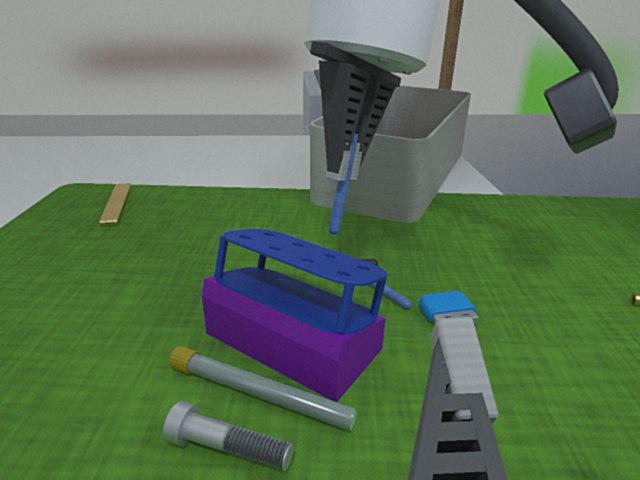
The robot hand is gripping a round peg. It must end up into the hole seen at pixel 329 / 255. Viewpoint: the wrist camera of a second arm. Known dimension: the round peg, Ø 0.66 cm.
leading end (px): x=333, y=234
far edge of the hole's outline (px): x=329, y=254
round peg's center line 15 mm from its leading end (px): x=337, y=209
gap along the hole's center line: 11 mm
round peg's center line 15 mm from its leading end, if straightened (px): x=338, y=209
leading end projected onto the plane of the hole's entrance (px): x=329, y=251
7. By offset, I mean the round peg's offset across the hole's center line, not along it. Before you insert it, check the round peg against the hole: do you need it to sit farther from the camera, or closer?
Closer
